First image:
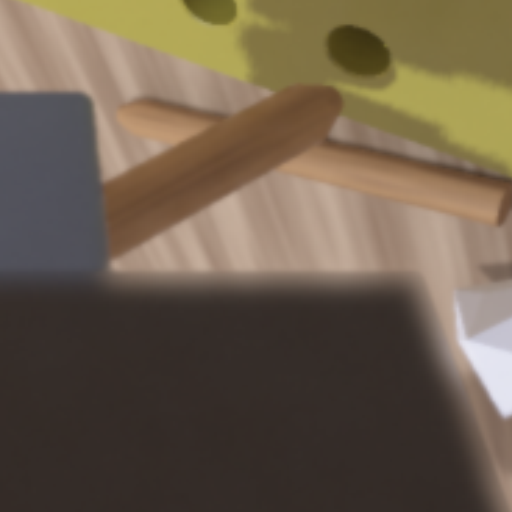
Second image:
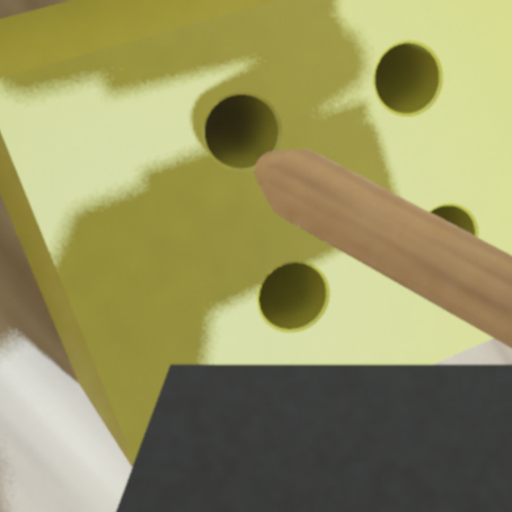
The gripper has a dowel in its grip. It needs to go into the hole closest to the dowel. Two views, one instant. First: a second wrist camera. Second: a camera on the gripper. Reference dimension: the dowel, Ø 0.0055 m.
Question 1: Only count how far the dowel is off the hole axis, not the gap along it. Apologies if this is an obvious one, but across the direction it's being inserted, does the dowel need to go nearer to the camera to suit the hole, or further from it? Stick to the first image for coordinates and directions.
further
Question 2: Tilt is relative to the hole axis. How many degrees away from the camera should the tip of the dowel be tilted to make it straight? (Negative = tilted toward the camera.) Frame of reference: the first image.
-11°
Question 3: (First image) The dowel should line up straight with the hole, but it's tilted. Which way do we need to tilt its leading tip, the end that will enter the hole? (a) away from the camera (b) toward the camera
b
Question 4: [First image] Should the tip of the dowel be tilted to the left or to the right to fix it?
The tip should be tilted to the left.
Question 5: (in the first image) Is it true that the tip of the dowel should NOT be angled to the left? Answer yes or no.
no
